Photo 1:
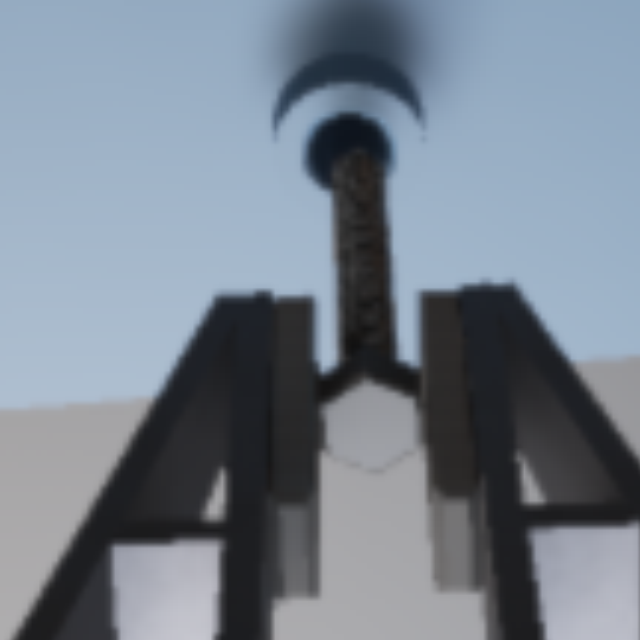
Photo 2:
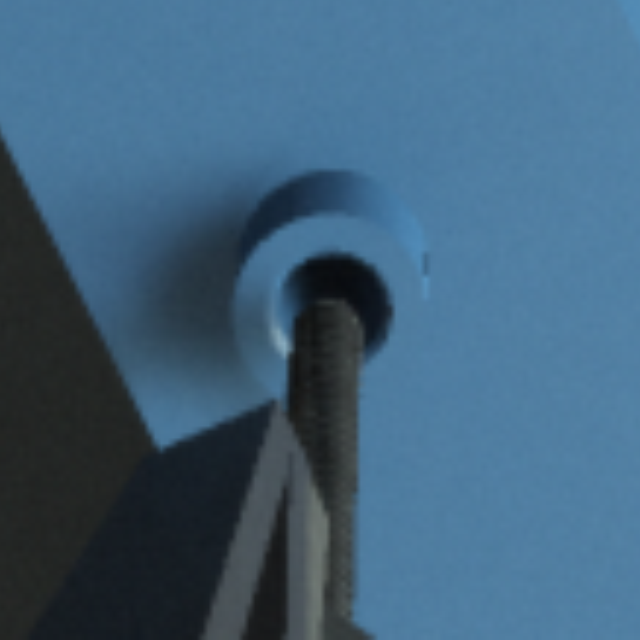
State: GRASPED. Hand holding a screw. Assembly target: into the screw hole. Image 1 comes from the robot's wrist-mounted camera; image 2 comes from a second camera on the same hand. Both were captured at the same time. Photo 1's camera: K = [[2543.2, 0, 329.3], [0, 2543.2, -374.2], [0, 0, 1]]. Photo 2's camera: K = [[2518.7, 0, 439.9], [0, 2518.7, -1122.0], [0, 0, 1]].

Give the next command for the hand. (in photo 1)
It's lined up and straight, so slide it straight in.
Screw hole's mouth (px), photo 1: (349, 153)
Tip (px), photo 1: (358, 174)
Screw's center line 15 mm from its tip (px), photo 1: (366, 330)
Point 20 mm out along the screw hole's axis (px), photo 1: (356, 362)
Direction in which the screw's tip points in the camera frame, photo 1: [-0.01, -0.29, 0.96]
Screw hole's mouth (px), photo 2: (329, 312)
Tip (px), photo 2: (326, 331)
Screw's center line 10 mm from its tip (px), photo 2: (317, 482)
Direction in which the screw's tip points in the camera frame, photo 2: [-0.01, 0.02, 1.00]
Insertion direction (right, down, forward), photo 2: [-0.02, 0.01, 1.00]
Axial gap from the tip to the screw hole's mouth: 2.2 mm
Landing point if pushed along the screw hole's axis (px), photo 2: (327, 302)
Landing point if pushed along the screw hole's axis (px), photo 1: (357, 154)
